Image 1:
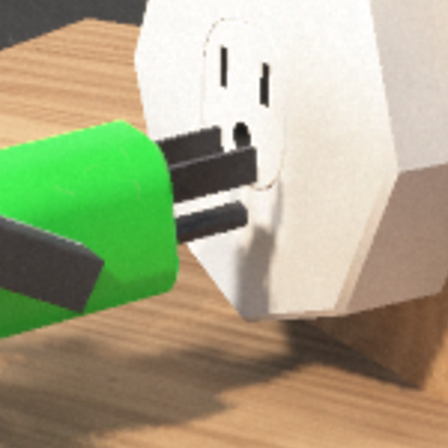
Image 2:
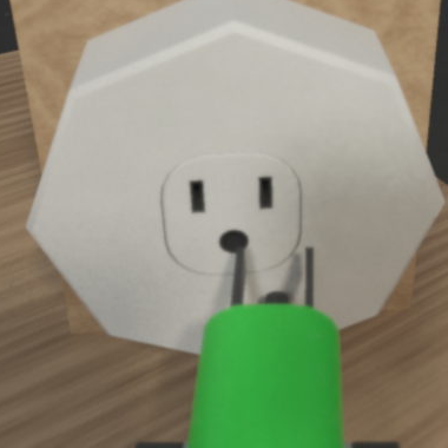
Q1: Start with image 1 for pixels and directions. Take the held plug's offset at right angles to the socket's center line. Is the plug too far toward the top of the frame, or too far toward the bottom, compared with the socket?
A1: Too far toward the bottom
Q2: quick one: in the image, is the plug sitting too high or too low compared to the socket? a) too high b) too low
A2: b
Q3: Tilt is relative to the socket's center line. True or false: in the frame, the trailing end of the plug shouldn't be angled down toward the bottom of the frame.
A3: True
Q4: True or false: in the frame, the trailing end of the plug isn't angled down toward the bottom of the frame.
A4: False
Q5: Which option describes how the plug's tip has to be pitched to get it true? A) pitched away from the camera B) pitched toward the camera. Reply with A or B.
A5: A
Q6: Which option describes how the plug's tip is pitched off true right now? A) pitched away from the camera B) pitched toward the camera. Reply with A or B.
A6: B
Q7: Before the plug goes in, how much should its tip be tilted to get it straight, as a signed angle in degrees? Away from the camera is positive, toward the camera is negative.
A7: +8°
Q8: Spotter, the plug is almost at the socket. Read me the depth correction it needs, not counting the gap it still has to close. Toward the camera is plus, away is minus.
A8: -3.5 mm
